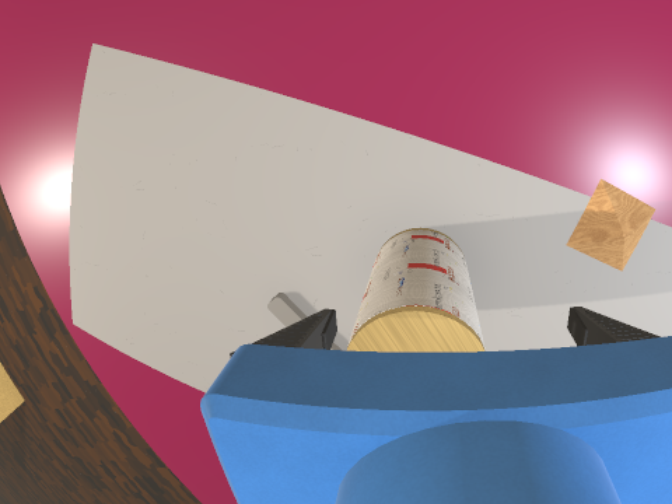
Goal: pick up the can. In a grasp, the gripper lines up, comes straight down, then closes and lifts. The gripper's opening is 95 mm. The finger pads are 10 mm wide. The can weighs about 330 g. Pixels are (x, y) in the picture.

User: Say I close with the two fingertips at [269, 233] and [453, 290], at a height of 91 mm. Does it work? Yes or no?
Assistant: No
